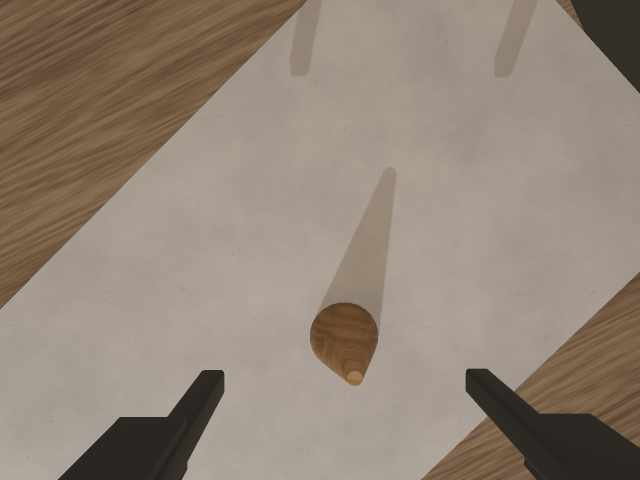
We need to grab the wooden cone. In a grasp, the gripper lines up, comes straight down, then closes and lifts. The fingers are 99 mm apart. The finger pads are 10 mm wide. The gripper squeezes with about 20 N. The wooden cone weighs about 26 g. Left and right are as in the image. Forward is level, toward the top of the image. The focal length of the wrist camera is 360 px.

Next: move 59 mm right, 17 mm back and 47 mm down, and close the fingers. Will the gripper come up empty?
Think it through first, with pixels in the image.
Open fingertips: (355, 372) and (534, 371)
Their height above the table: 44 mm
Way in: a finger hits the wooden cone at (353, 386).
Answer: Yes.
